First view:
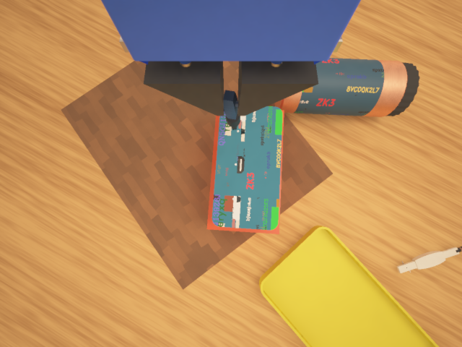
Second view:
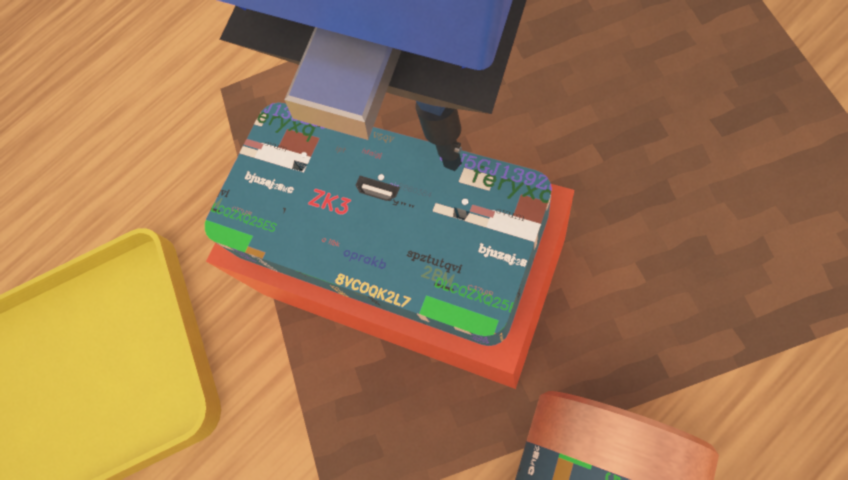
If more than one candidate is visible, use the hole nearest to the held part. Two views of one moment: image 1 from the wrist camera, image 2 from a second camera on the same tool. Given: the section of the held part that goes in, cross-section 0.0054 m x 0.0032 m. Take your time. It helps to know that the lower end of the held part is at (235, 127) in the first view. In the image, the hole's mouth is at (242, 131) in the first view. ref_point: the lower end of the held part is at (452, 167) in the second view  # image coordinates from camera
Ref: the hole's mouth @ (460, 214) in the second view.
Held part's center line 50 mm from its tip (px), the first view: (230, 104)
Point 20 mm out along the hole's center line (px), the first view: (244, 124)
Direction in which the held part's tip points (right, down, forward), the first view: [0.07, 0.07, 0.99]
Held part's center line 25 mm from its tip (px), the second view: (439, 118)
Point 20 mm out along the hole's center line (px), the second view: (453, 189)
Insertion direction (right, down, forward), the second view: [0.16, 0.33, 0.93]
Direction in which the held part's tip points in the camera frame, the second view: [0.19, 0.41, 0.89]
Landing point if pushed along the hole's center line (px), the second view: (459, 192)
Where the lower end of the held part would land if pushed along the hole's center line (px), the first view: (234, 134)
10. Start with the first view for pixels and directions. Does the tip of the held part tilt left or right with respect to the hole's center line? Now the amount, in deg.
Right, 4°
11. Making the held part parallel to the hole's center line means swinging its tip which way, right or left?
Left
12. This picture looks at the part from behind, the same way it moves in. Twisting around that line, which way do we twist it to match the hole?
Counterclockwise.
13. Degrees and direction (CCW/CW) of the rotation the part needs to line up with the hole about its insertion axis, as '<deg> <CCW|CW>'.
7 CCW
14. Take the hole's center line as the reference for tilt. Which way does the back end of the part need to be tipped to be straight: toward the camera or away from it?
The back end needs to be tipped away from the camera.
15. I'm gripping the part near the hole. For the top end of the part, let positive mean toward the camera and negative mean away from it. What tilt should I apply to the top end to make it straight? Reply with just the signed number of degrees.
-3
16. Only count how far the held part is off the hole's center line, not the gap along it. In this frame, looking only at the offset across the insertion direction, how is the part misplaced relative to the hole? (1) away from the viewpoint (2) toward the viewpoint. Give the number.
2
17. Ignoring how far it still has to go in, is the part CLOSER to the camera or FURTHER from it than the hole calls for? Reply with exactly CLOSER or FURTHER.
CLOSER
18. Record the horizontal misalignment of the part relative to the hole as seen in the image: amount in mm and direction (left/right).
7.2 mm left
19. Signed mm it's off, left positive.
7.2 mm
